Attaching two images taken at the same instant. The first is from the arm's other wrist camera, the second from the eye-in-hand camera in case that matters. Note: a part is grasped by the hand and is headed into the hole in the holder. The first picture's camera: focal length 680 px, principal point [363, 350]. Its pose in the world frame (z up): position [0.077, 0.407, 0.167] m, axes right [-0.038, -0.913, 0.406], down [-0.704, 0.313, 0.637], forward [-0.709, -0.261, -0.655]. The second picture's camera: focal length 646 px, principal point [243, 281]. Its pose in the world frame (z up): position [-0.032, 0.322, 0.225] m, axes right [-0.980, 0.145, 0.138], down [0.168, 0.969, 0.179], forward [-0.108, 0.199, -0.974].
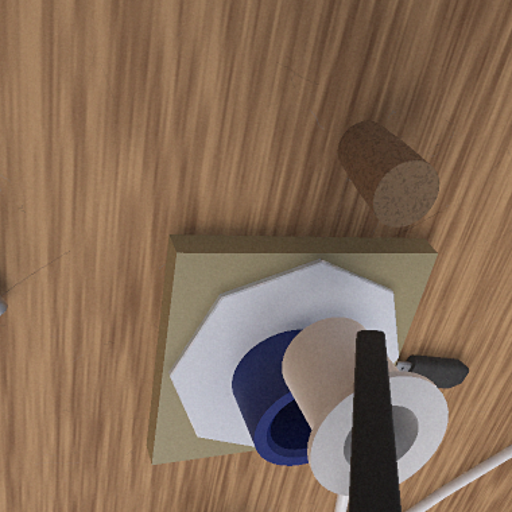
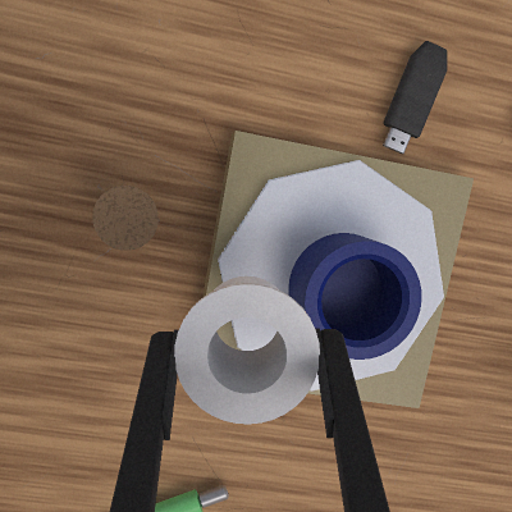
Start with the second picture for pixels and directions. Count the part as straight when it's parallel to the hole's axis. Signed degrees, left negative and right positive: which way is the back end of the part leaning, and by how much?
-8°

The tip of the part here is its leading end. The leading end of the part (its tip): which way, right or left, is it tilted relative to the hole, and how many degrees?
Right, 8°

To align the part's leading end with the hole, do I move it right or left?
Right

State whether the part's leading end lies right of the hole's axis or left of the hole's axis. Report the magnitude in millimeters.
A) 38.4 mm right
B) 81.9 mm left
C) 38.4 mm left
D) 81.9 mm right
C

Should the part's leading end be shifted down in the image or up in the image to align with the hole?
Up

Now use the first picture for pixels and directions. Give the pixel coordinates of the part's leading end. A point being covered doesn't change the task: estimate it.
[328, 359]

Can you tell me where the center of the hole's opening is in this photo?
[312, 424]

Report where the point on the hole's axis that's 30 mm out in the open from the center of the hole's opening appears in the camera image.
[350, 499]

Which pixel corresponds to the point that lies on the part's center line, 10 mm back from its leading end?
[342, 380]

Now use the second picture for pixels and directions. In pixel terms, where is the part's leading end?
[246, 319]

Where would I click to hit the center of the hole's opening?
[364, 301]

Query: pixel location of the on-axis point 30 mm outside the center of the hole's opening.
[400, 325]

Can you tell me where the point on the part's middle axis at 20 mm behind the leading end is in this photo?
[246, 339]

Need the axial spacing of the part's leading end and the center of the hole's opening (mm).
11.4

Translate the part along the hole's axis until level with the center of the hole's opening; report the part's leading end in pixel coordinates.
[241, 310]

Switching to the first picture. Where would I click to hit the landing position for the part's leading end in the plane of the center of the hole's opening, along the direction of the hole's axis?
[312, 332]
